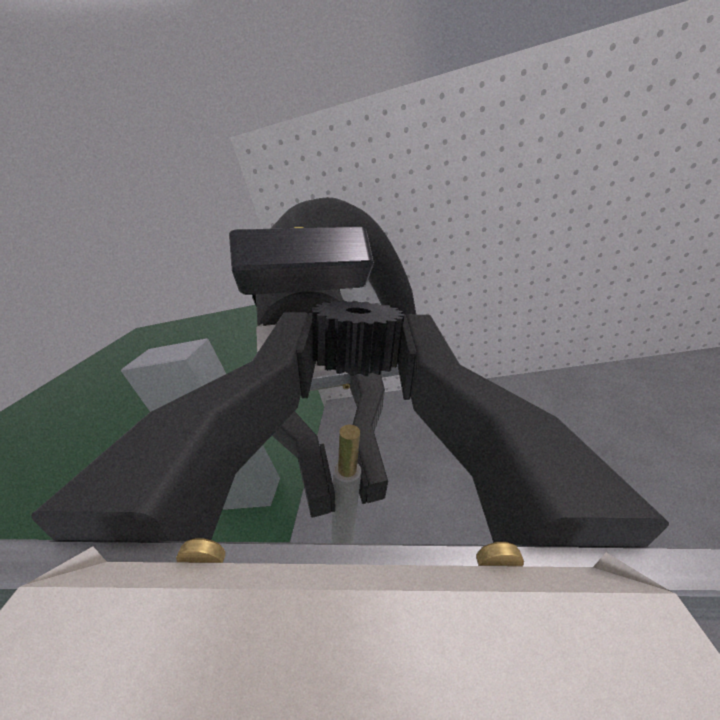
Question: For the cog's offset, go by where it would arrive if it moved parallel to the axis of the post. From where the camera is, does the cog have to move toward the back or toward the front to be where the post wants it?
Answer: front
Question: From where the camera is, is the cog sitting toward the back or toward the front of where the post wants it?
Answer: back
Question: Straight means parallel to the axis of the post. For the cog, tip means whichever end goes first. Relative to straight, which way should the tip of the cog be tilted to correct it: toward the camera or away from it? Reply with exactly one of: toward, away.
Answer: away
